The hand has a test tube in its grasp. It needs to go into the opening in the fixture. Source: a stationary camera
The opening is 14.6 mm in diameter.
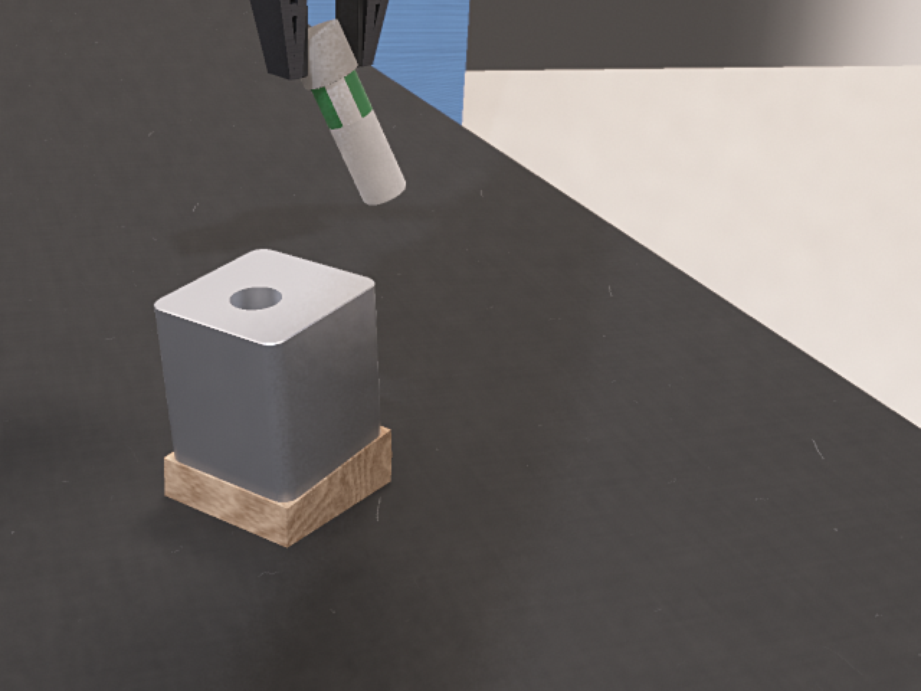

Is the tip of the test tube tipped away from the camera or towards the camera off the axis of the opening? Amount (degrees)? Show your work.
If it were straight, the test tube would be seen about 68° from end-on
It's seen about 73° from end-on
Its back end leans 73 - 68 = 5° away from the camera, so its tip points towards the camera
=> towards, 5°

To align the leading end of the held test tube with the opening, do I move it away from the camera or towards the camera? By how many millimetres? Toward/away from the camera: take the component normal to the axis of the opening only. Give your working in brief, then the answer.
Tip at [386, 194], opening at [255, 298]
Gap along the axis ≈ 30.9 mm
Pushed straight in, it lands at [389, 299]
Its miss has a component of 9.5 px towards the camera
Scale that way ≈ 1.59 px/mm
Offset = 9.5 / 1.59 = 6.0 mm
=> away, 6.0 mm

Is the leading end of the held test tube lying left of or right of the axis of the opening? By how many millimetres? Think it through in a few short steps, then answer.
Tip at [386, 194], opening at [255, 298]
Gap along the axis ≈ 30.9 mm
Pushed straight in, it lands at [389, 299]
Its miss has a component of 133.8 px right
Scale that way ≈ 3.63 px/mm
Offset = 133.8 / 3.63 = 36.9 mm
=> right, 36.9 mm

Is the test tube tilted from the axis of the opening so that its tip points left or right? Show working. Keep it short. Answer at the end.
Tip at [386, 194]
30 mm back along its center line: [338, 92]
If it were straight, that would be at [382, 84]
The difference has a component of 43.5 px left
At about 3.94 px/mm, that's 43.5 / 3.94 = 11.0 mm
Its back end leans asin(11.0 / 30) = 22° that way, so its tip points right
=> right

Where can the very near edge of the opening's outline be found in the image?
[255, 309]

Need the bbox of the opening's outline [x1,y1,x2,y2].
[229, 286, 282, 310]

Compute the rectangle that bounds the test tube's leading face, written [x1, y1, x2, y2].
[367, 184, 405, 205]

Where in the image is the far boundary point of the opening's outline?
[256, 286]

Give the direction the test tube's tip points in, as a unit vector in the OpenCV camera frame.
[0.38, 0.82, 0.42]
